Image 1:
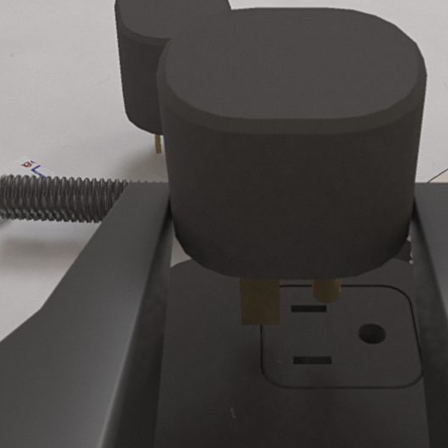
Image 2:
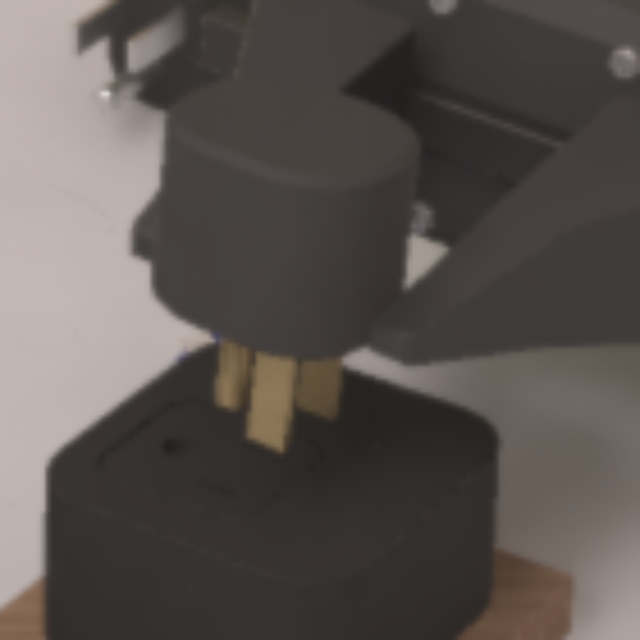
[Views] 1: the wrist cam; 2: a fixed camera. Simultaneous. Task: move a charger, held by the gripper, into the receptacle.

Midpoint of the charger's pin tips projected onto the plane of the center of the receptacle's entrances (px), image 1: (290, 335)
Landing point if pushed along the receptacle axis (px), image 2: (262, 475)
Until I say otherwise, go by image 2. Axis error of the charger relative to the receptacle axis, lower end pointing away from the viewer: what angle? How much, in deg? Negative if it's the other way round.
-2
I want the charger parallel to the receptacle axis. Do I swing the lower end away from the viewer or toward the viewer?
Away
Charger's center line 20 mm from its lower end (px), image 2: (276, 294)
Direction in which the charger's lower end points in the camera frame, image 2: [-0.11, 0.96, 0.25]
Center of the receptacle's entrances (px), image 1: (339, 333)
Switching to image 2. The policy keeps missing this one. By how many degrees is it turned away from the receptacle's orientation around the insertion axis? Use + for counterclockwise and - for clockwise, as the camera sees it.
-2°
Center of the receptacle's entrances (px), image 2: (211, 458)
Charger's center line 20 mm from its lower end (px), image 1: (291, 208)
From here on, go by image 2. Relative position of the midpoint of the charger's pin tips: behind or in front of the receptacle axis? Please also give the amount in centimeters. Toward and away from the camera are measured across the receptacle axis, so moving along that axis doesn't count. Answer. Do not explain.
0.44 cm in front
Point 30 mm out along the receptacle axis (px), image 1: (351, 200)
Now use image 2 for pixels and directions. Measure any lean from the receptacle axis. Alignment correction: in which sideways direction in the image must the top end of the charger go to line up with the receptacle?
Left
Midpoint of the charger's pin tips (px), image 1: (291, 295)
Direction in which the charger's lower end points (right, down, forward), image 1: [0.00, 0.74, 0.68]
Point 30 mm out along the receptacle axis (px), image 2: (216, 279)
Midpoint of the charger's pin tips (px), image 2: (263, 416)
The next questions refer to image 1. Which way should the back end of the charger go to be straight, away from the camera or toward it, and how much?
Away from the camera, 4 degrees.
